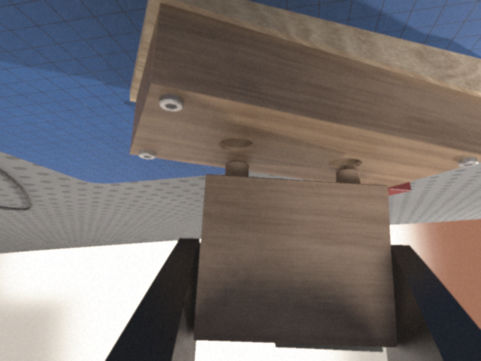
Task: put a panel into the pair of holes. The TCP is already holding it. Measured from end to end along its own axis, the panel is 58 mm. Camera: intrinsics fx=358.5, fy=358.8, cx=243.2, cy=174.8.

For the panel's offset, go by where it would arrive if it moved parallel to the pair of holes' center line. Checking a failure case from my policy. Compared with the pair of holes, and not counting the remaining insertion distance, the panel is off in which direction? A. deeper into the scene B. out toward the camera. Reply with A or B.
A
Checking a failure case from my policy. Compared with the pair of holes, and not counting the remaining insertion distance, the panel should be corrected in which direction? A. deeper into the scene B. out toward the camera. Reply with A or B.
B
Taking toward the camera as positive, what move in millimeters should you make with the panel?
13 mm
